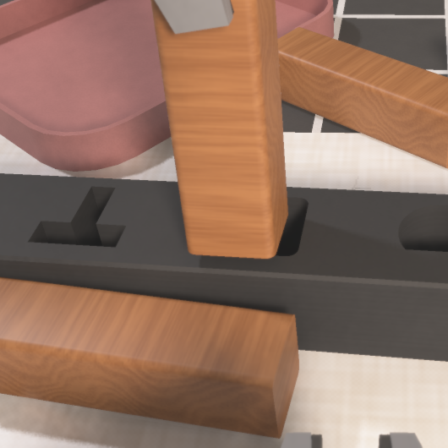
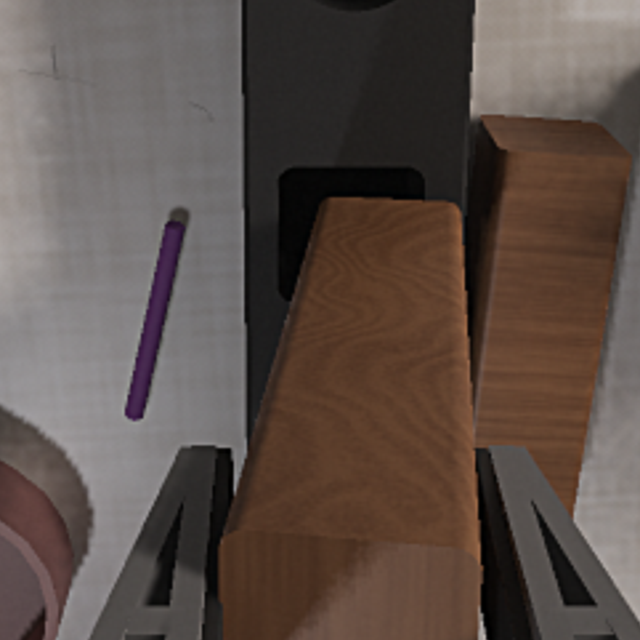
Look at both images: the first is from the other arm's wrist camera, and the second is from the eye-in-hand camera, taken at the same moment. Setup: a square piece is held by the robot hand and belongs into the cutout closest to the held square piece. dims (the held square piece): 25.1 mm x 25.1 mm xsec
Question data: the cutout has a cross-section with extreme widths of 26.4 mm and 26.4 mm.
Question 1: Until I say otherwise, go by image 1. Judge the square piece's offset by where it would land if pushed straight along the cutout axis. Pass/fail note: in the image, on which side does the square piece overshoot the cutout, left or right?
Left
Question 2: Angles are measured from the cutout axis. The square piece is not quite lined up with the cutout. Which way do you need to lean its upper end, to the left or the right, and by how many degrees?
To the left, 2°
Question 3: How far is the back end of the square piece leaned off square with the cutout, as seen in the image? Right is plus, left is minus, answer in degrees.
2°
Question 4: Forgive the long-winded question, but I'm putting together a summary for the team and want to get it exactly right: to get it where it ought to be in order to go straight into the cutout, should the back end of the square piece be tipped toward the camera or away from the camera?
Toward
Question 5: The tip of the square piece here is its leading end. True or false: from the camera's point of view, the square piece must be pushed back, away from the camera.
True
